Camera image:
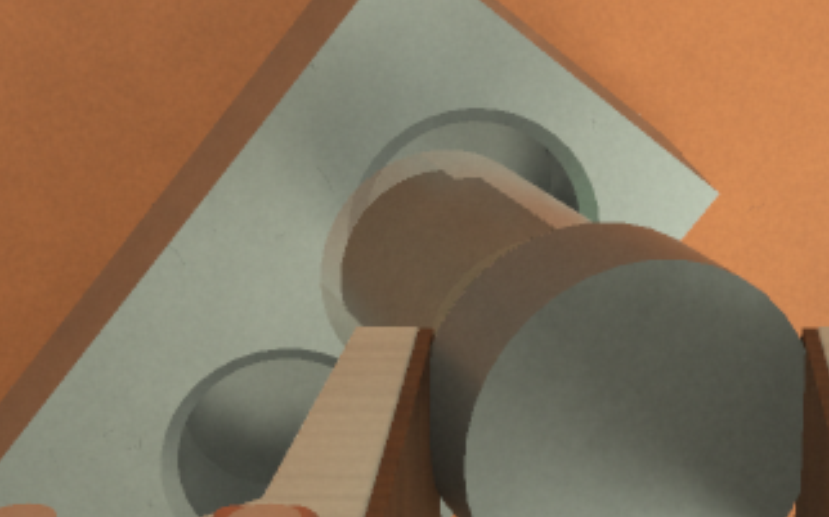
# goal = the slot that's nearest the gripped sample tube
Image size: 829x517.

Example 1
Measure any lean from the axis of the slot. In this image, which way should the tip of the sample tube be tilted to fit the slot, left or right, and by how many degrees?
Right, 11.1 degrees
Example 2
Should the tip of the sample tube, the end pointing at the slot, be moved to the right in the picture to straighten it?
Yes
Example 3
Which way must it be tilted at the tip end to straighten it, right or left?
right
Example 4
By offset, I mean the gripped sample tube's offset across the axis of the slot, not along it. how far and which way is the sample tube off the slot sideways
5.4 mm left
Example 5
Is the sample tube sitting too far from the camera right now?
No
